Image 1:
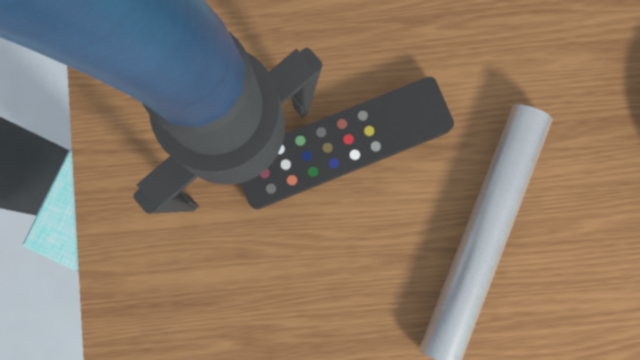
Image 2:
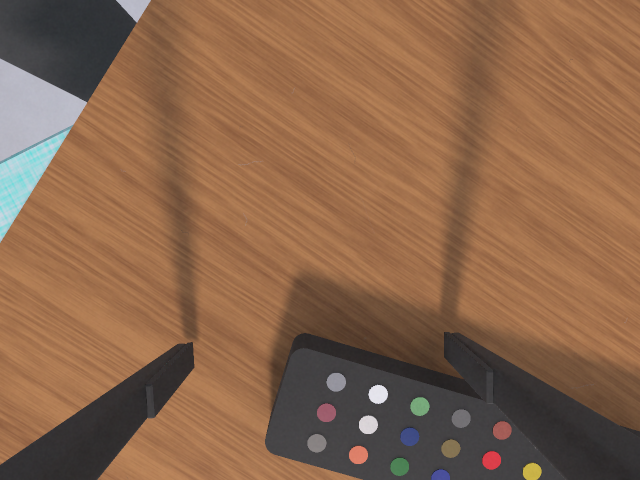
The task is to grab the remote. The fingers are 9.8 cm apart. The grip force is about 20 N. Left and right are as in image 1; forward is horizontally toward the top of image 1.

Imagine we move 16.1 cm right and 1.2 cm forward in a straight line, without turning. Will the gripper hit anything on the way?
Yes.
